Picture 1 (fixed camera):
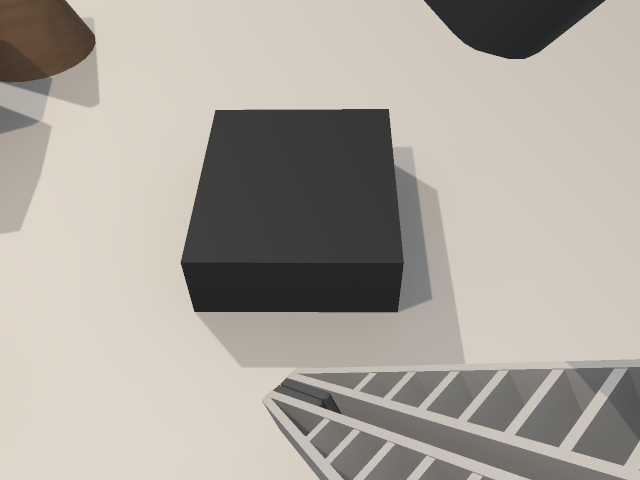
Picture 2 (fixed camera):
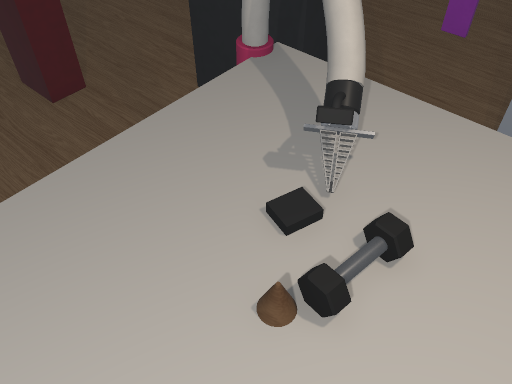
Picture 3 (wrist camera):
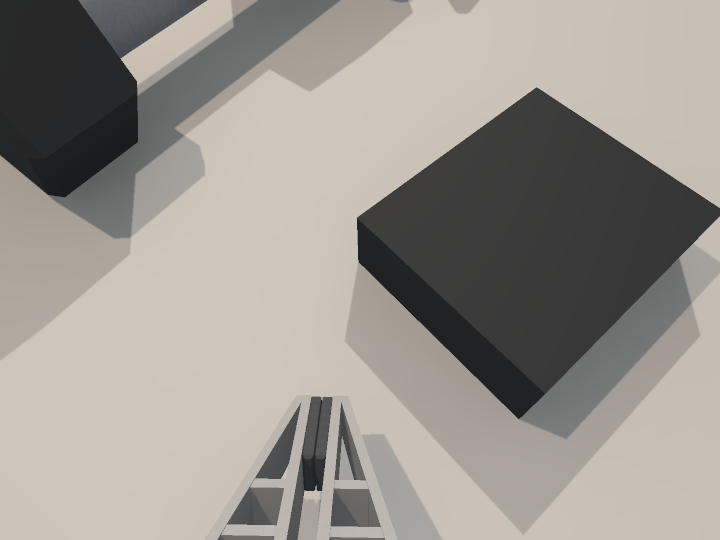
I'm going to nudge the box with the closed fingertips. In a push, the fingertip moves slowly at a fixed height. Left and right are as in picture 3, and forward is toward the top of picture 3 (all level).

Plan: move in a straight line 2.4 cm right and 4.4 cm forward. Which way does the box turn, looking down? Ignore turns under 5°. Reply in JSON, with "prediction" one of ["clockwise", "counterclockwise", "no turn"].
{"prediction": "clockwise"}

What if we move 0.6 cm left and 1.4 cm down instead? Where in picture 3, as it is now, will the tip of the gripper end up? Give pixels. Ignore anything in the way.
(303, 427)
